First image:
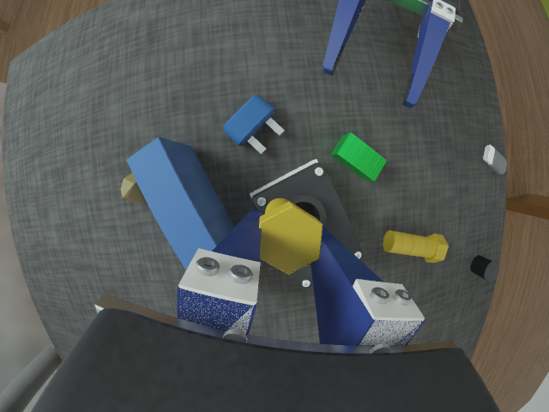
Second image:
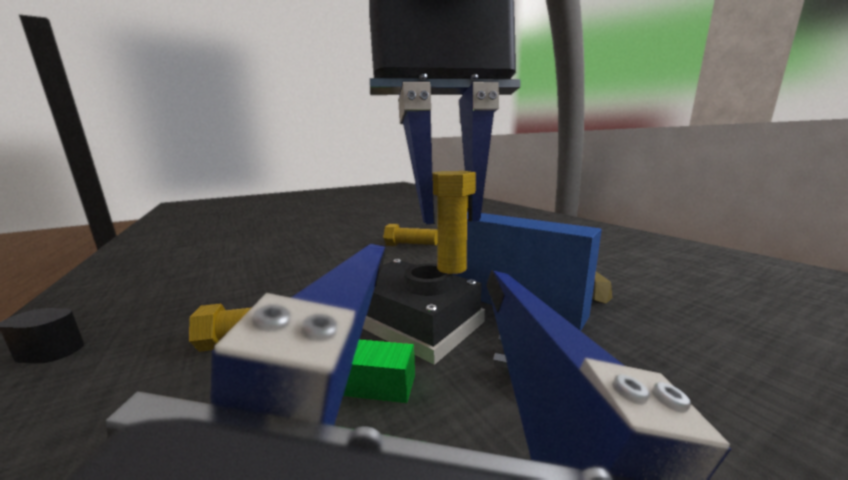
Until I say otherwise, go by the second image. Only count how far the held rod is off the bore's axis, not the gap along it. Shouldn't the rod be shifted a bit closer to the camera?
Yes

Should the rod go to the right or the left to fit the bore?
It should go to the left.

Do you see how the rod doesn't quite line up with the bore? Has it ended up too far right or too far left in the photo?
It's ended up too far right.

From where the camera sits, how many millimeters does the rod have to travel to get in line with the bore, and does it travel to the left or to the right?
17 mm, to the left
